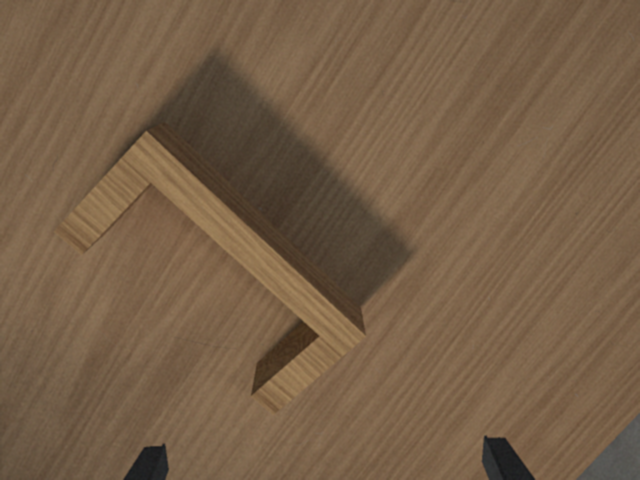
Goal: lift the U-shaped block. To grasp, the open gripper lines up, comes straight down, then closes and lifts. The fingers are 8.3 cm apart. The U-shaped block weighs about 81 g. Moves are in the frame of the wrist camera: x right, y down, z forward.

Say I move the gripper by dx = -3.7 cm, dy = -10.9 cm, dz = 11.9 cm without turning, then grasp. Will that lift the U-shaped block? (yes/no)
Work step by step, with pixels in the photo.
Open fingertips: (157, 131) and (332, 126)
Their height above the table: 1.6 cm
Way in: a finger hits the U-shaped block at (148, 145).
Answer: no

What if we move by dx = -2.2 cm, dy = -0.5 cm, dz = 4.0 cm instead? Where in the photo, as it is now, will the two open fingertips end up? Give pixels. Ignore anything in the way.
(135, 396) and (383, 389)

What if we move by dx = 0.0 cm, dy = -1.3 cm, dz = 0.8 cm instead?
(175, 399) and (473, 391)

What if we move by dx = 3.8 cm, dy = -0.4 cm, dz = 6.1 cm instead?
(314, 382) and (536, 376)

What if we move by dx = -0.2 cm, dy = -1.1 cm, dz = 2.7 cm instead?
(184, 388) and (451, 381)
